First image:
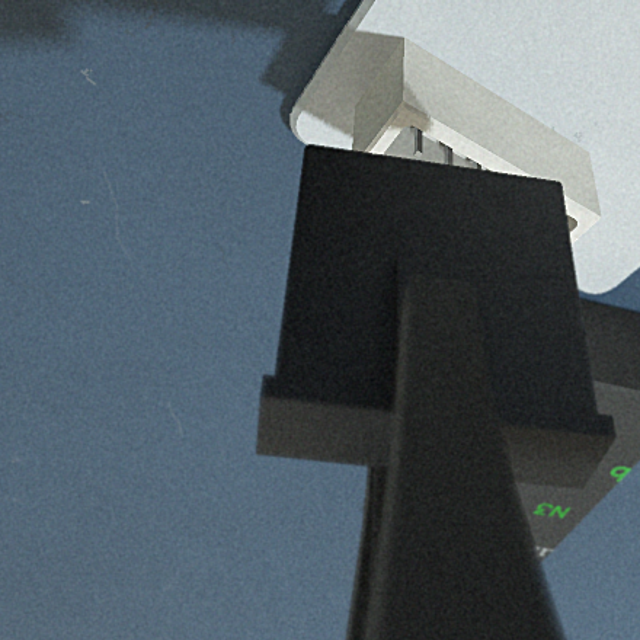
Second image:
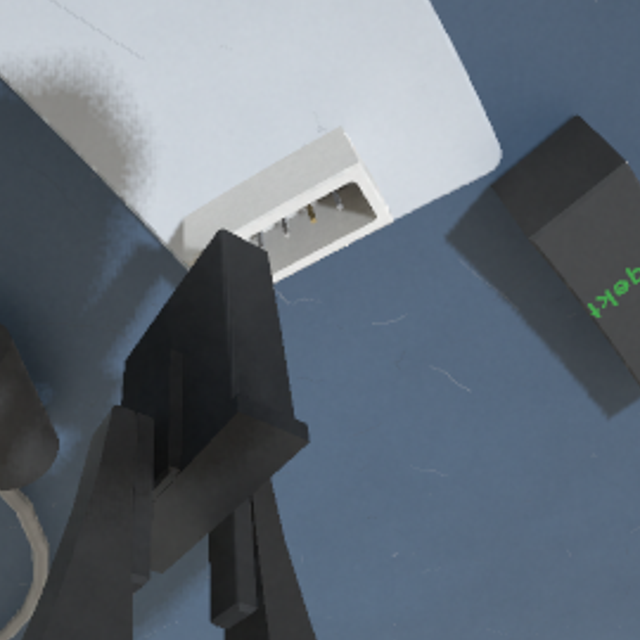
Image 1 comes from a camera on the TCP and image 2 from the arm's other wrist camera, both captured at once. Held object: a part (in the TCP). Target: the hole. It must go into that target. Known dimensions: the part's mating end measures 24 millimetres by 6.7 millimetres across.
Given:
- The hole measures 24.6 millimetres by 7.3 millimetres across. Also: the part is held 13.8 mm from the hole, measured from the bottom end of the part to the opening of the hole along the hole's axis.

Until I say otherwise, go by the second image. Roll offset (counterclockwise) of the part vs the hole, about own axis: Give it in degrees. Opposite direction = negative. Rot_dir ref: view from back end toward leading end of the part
24
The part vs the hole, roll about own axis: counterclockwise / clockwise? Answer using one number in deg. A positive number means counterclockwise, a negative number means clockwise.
24
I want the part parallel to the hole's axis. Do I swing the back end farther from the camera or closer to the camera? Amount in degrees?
0°
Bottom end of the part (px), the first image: (429, 189)
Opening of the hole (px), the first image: (479, 196)
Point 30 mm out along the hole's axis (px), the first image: (492, 406)
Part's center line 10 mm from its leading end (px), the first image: (430, 264)
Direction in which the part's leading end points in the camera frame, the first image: [0.02, -0.79, 0.61]
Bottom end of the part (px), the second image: (191, 309)
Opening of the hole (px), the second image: (289, 241)
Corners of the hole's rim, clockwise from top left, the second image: (200, 265), (354, 179), (378, 218), (229, 298)
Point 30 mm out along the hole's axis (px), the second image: (321, 396)
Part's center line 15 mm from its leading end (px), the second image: (193, 397)
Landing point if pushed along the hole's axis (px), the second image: (190, 248)
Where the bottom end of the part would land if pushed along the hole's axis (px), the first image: (428, 103)
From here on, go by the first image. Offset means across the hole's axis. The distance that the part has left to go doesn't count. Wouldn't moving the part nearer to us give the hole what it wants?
No
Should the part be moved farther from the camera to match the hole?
Yes
